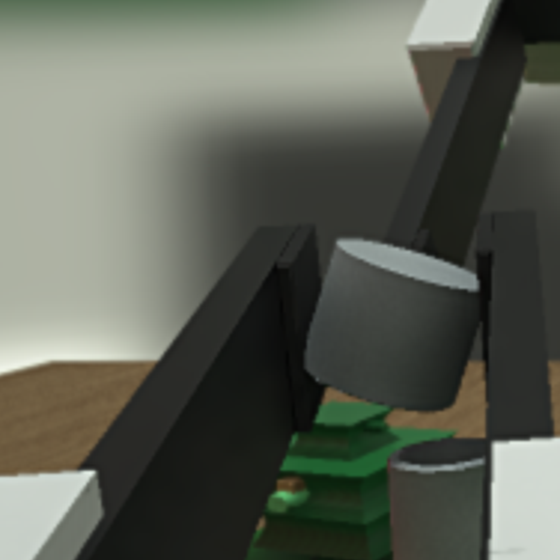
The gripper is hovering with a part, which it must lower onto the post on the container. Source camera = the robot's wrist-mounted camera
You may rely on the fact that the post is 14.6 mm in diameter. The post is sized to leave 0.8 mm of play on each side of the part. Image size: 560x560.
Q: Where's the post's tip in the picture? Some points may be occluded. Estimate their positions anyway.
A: x=446, y=451
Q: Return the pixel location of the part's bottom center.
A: x=378, y=381
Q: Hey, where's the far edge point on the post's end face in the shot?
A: x=444, y=437
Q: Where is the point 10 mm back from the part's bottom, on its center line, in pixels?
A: x=401, y=307
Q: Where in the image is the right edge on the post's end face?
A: x=505, y=446
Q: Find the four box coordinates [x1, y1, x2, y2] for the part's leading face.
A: [300, 353, 454, 413]
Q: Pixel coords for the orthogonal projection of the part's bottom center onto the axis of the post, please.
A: x=443, y=387
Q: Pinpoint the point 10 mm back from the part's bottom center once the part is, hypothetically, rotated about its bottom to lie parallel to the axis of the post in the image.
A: x=373, y=304
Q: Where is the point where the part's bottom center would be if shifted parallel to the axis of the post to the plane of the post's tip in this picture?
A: x=381, y=442
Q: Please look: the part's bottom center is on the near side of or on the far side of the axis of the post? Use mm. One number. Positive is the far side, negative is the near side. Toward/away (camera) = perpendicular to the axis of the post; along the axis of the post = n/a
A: 7.9
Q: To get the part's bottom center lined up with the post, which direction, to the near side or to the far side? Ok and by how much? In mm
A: 7.9 mm to the near side
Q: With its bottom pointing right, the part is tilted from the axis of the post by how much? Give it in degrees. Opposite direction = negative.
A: -20
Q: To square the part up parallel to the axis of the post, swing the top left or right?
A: Left
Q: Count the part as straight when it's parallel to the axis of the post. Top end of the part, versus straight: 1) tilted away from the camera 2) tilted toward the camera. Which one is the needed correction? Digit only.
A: 1
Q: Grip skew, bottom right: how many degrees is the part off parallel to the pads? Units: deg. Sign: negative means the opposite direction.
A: -21
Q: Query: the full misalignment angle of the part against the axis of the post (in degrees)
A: 21
